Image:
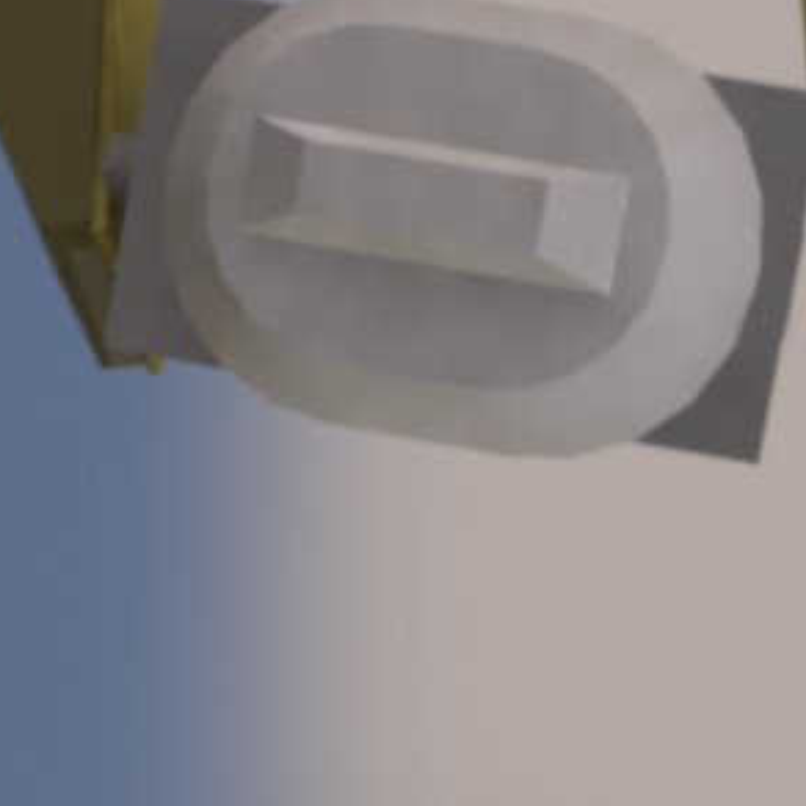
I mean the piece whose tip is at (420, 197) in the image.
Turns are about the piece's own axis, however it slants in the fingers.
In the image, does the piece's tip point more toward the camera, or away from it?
toward
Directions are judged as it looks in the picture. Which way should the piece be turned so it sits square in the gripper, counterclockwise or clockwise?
counterclockwise
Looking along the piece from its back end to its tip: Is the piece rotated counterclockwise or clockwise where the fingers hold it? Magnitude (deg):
counterclockwise, 15.9°
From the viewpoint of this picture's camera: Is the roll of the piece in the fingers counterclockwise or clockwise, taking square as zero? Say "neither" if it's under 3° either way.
clockwise
